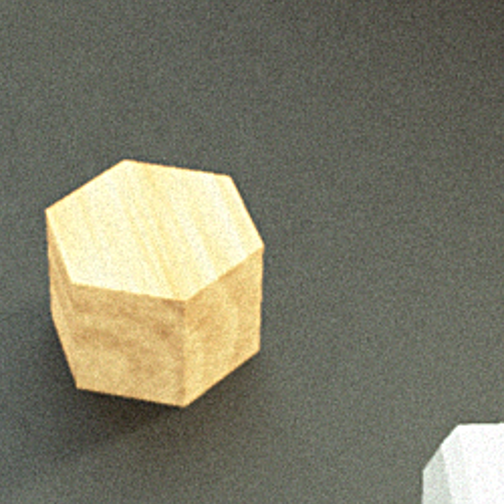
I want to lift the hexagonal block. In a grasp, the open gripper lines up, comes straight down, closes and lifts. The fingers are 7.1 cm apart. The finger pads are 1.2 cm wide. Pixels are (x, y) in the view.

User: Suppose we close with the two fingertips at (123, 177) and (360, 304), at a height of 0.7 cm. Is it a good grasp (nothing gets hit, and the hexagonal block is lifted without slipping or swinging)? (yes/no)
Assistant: no
